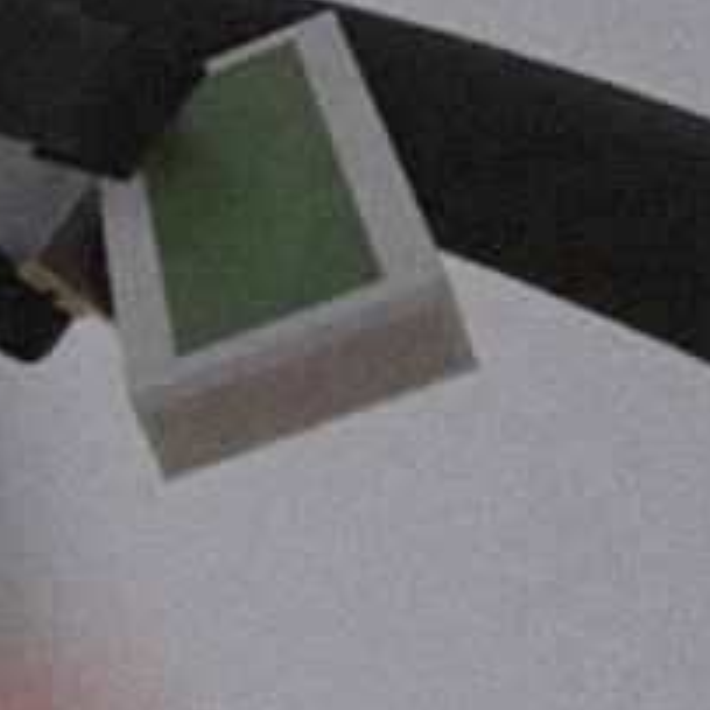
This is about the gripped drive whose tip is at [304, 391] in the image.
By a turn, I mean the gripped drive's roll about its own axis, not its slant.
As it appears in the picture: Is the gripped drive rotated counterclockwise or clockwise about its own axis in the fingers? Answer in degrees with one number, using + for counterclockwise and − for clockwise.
-27
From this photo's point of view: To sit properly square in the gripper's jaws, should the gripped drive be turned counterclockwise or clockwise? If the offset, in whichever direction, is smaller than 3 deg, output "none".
Counterclockwise
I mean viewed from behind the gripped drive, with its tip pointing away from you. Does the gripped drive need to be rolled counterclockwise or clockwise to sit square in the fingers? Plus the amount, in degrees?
Clockwise, 27 deg
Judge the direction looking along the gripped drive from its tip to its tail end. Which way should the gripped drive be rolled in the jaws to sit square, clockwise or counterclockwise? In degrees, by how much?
Counterclockwise, 27 deg
